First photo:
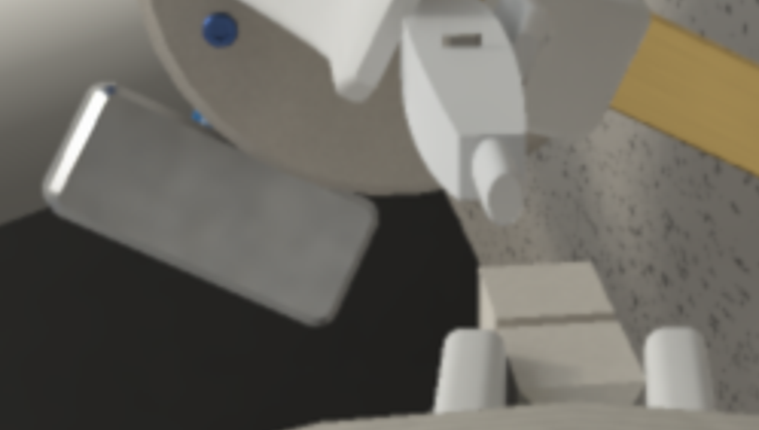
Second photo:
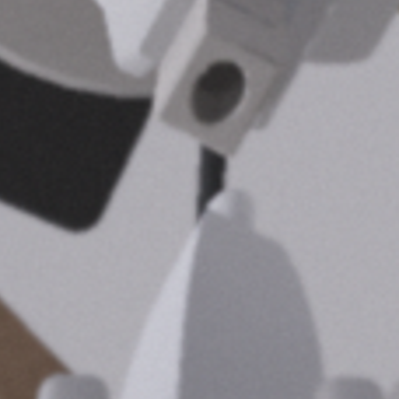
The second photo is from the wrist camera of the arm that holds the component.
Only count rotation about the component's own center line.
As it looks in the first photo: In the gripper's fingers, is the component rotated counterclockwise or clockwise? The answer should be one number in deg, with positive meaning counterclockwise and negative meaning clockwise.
27

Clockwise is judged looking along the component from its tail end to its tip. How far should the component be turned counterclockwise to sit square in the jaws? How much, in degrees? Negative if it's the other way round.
27
